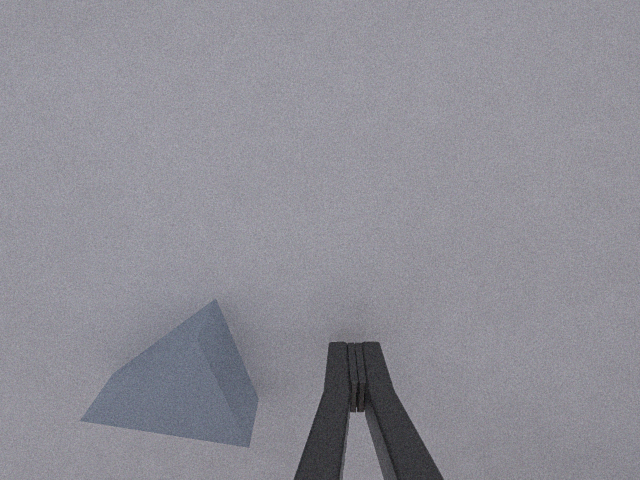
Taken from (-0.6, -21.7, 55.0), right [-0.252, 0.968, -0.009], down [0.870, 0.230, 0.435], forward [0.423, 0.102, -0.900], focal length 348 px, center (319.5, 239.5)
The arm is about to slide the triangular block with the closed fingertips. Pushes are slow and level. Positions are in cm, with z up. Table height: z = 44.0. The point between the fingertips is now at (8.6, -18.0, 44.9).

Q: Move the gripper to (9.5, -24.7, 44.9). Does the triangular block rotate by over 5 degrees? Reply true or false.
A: true
